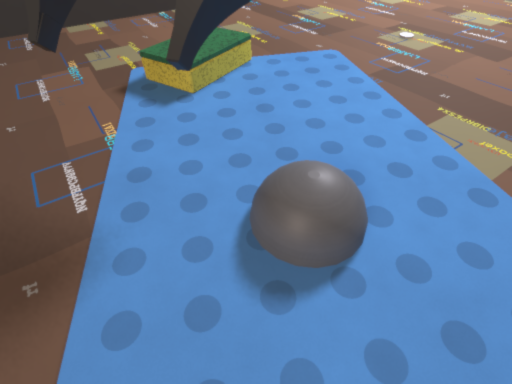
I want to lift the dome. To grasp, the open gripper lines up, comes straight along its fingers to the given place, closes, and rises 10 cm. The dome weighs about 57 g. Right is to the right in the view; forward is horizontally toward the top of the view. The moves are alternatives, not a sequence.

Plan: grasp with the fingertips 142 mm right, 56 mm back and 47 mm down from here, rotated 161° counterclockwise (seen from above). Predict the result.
It slips out as the fingers close.

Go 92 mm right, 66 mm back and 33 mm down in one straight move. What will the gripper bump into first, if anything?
Nothing

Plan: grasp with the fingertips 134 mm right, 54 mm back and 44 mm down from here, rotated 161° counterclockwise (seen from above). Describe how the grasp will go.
It slips out of the fingers as they lift.

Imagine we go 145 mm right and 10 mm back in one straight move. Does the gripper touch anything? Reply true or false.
false

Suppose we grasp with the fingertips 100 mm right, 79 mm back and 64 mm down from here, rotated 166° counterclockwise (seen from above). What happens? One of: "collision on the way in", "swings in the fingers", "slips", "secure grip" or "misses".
slips

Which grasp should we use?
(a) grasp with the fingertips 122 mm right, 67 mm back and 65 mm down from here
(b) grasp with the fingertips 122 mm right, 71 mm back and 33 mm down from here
(a)
